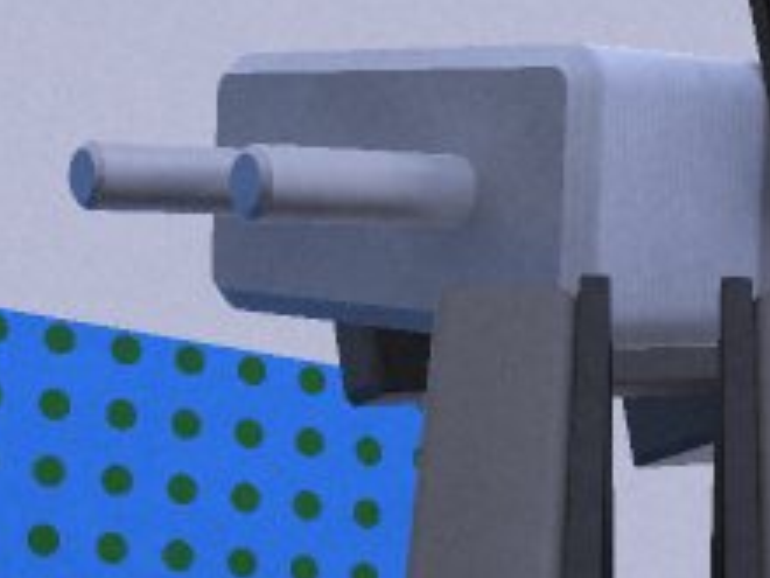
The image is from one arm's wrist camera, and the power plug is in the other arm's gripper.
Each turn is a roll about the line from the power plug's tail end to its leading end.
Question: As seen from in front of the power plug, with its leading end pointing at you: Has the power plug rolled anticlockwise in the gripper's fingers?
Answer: No
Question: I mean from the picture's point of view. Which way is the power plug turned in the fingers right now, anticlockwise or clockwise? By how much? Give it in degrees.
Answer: 19° clockwise
